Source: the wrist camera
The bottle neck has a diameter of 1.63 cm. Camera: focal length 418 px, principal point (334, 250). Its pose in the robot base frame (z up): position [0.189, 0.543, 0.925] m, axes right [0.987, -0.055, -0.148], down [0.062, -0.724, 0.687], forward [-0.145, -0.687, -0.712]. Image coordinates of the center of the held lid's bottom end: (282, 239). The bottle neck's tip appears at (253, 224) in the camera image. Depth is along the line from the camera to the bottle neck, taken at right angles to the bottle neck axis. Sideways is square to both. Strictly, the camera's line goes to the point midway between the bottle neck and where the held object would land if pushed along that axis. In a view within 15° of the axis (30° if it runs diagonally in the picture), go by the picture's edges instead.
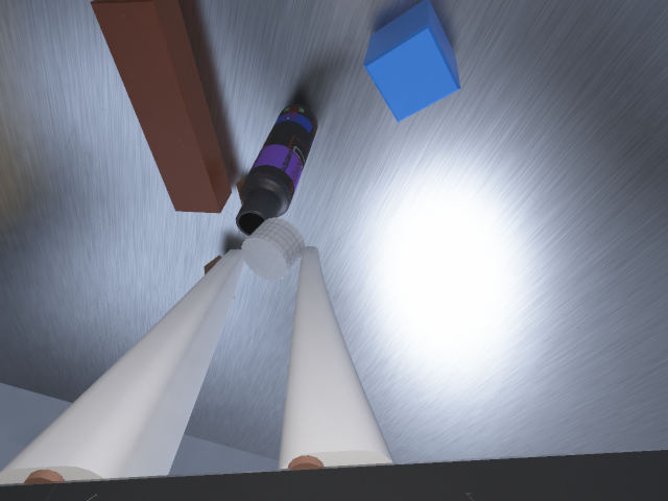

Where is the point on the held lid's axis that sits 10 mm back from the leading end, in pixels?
(270, 252)
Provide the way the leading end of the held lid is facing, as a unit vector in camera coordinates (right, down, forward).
[0.42, -0.57, 0.71]
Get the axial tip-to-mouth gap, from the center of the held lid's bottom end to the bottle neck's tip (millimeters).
8
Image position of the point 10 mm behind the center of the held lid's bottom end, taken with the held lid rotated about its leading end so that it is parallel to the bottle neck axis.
(277, 255)
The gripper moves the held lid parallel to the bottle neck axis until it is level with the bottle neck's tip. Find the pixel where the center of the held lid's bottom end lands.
(287, 226)
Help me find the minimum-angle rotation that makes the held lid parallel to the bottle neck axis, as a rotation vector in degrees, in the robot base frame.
[6, 16, 0]
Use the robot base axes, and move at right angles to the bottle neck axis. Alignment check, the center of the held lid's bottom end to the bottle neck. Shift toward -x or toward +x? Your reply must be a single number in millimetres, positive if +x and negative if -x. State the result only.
-16
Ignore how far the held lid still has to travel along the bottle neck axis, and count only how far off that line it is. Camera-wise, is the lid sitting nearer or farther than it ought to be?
nearer
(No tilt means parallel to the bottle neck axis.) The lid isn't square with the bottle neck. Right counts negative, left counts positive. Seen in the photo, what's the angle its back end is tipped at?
16.9°
